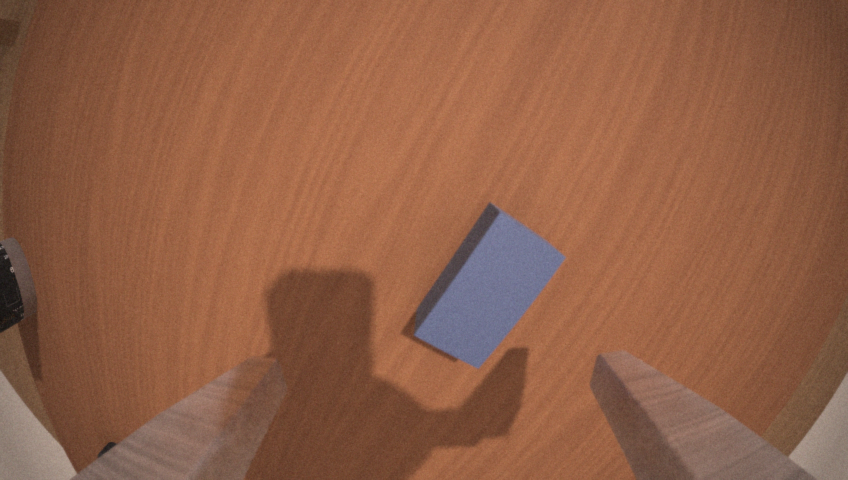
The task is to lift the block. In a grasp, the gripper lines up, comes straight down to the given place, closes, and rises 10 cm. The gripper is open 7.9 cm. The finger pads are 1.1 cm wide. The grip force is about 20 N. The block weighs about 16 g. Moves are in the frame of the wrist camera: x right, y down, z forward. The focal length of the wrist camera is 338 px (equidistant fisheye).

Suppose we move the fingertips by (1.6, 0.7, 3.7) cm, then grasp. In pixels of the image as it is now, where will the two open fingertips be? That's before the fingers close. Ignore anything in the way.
(367, 357) and (584, 348)

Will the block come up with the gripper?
No.
